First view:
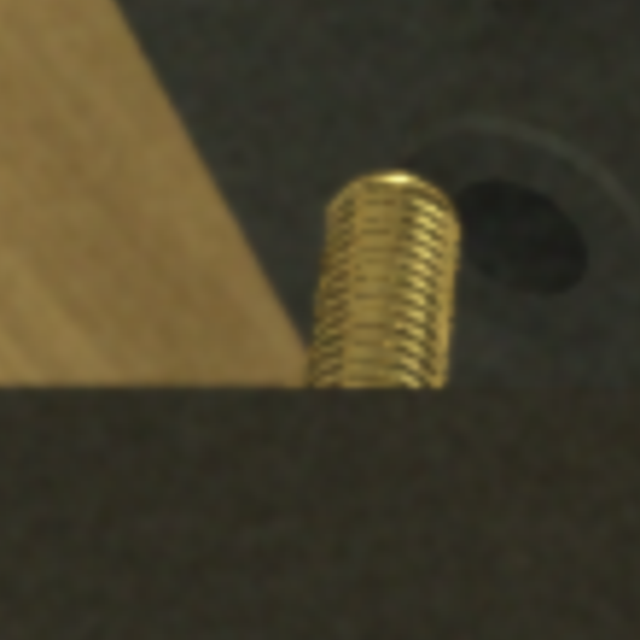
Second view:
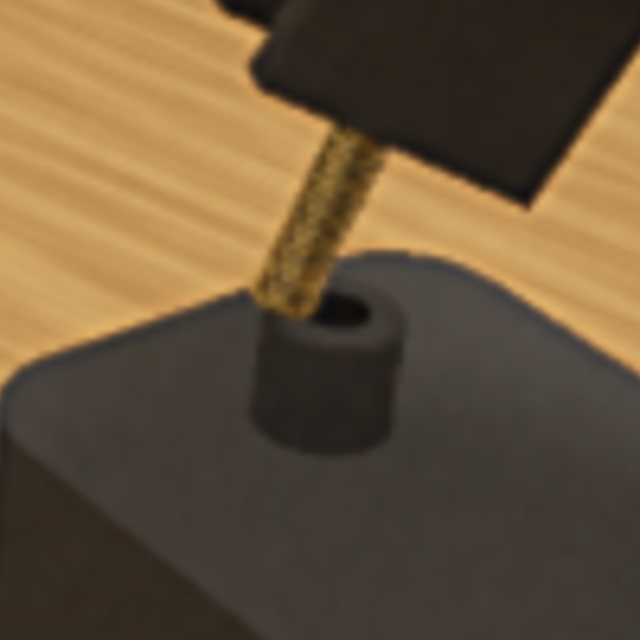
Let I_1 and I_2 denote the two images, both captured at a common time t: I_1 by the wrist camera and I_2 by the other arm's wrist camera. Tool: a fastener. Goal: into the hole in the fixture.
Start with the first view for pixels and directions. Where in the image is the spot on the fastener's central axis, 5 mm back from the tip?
(382, 313)

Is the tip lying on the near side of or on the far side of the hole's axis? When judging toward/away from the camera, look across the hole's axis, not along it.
far side

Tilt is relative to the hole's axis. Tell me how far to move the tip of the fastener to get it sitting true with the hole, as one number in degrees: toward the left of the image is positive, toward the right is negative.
-17.3°

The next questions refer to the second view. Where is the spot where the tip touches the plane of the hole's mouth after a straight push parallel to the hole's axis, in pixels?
(276, 313)

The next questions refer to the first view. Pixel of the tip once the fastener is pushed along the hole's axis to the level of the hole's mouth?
(405, 203)

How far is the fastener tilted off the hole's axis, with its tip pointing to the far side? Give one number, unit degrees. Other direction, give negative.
10.3

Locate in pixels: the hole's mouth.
(518, 238)

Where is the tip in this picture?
(394, 219)

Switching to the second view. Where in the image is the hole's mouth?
(335, 310)

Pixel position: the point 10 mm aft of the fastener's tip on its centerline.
(336, 186)

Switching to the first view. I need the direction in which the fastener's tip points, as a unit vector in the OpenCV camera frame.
[0.12, -0.61, 0.78]

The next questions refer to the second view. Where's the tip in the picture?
(277, 302)
